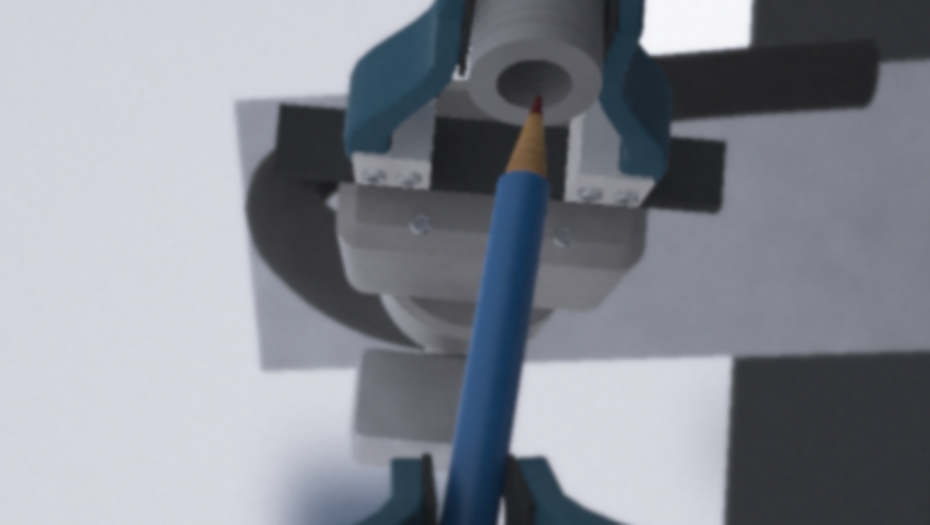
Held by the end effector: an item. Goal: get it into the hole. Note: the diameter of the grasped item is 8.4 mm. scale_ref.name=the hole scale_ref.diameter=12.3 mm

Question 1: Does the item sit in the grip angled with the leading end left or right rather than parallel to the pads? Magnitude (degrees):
Right, 11°

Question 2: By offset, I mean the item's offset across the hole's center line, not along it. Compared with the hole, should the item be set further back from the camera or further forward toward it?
Further forward

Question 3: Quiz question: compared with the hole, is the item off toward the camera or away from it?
Away from it

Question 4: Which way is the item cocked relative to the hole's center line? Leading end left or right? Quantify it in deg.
Right, 5°
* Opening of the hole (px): (534, 85)
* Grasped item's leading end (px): (539, 96)
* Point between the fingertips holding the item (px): (467, 498)
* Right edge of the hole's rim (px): (572, 85)
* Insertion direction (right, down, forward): [0.09, -0.95, 0.31]

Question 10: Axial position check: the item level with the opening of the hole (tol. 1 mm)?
Yes
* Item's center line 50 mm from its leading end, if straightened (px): (523, 379)
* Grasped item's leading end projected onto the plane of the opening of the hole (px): (539, 95)
